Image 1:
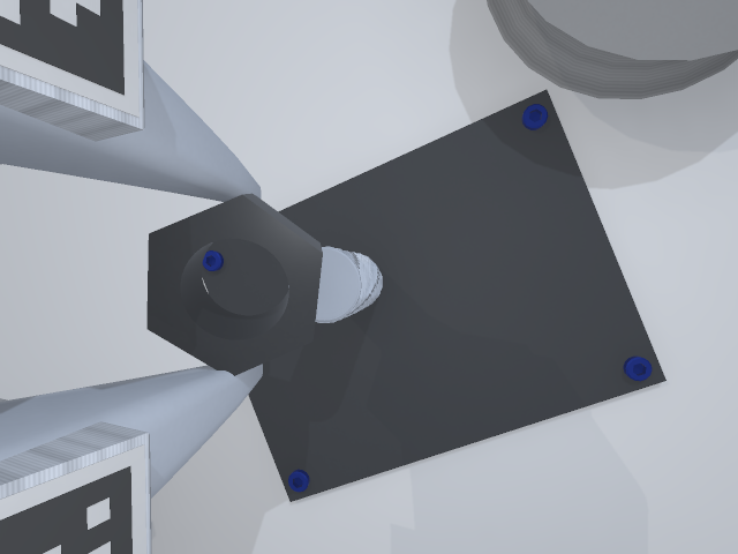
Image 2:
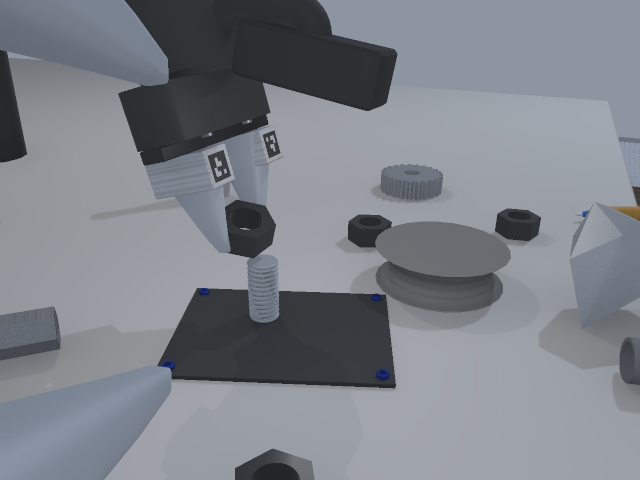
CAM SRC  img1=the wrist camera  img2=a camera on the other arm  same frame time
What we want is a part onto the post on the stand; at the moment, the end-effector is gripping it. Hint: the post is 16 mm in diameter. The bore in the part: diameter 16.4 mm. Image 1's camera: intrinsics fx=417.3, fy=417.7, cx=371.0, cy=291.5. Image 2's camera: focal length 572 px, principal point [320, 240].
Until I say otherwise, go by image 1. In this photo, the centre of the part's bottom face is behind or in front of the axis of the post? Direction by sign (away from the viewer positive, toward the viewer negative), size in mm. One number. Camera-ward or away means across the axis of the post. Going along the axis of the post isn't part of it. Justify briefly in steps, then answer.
Image 1: leading end at [247, 273], post at [323, 285]
Image 2: leading end at [243, 238], post at [262, 260]
Let g be the gap along the axis, d the offset away from image 1's camera, and s the offset downward in image 1
s ≈ -2.9 mm
In image 1 it looks 13.9 mm out along the axis: 0.27 g + 0.96 d + 0.06 s = 13.9
In image 2 it looks 11.4 mm out along the axis: 0.9 g + 0.21 d - 0.38 s = 11.4
Solving: g = 8.6 mm, d = 12.2 mm
Answer: 12.2

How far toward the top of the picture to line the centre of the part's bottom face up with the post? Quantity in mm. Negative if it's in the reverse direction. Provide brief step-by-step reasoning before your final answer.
Leading end at [247, 273], post at [323, 285]
Gap along the axis ≈ 8.6 mm
Pushed straight on, it lands at [266, 273]
Its miss has a component of 13.9 px toward the top of the picture
Scale that way ≈ 4.87 px/mm
Offset = 13.9 / 4.87 = 2.9 mm
Answer: -2.9

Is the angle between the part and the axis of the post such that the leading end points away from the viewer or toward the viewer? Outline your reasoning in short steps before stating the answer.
Leading end at [247, 273]
10 mm back along its center line: [239, 285]
If it were straight, that would be at [219, 273]
The difference has a component of 16.8 px toward the viewer
At about 5.67 px/mm, that's 16.8 / 5.67 = 3.0 mm
Its rear end leans asin(3.0 / 10) = 17° that way, so its leading end points away from the viewer
Answer: Away

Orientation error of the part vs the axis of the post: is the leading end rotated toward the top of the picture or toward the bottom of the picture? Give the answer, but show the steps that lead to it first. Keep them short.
Leading end at [247, 273]
10 mm back along its center line: [239, 285]
If it were straight, that would be at [219, 273]
The difference has a component of 12.7 px toward the bottom of the picture
At about 6.1 px/mm, that's 12.7 / 6.1 = 2.1 mm
Its rear end leans asin(2.1 / 10) = 12° that way, so its leading end points toward the top of the picture
Answer: Up

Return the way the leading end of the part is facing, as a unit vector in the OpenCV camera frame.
[-0.15, -0.24, 0.96]

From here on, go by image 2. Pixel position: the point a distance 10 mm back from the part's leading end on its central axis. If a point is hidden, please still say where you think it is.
[245, 223]

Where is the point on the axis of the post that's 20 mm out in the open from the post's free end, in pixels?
[261, 223]

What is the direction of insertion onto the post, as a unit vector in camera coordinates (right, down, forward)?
[-0.01, 0.91, 0.41]

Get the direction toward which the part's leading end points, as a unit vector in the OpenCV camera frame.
[-0.20, 0.73, 0.66]

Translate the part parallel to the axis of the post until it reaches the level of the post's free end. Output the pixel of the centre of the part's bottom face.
[244, 254]

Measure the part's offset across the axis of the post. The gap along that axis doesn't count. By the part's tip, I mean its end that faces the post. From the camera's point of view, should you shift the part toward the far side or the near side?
The near side

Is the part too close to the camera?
No.

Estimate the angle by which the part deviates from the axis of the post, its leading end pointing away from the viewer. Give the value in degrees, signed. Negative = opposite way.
19

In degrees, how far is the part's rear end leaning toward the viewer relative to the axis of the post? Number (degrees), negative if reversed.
19
